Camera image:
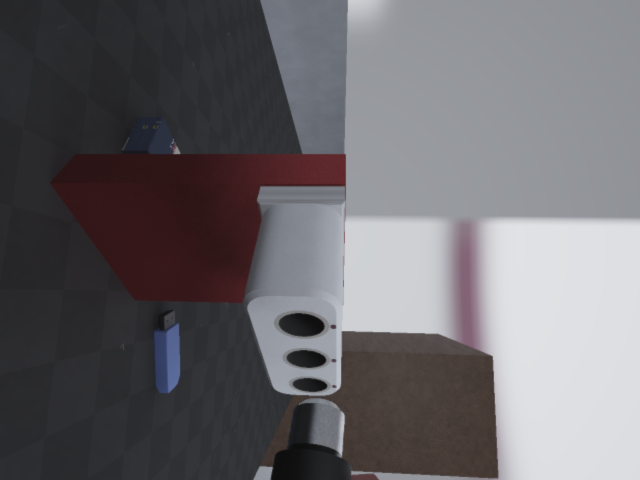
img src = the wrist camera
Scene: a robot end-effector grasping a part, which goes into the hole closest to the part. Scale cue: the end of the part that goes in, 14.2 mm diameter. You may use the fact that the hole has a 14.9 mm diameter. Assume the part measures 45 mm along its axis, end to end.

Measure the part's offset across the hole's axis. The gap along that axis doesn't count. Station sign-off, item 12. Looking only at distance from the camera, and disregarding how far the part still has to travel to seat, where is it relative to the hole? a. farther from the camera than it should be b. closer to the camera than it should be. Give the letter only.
a
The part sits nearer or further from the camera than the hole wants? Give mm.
Further, 1 mm.
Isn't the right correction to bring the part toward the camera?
Yes
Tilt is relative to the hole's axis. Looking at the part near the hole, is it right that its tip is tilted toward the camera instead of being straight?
No
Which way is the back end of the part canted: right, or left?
It's canted left.
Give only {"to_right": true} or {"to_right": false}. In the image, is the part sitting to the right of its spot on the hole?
{"to_right": true}
